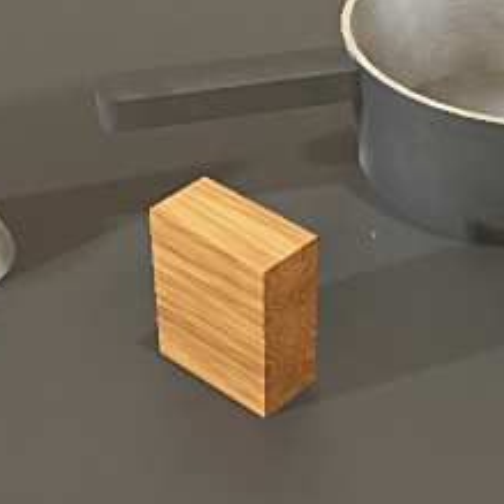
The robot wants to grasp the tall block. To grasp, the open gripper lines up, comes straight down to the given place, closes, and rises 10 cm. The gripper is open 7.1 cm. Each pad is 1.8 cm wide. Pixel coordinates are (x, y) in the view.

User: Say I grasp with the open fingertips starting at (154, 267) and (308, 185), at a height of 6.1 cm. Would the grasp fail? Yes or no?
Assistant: No
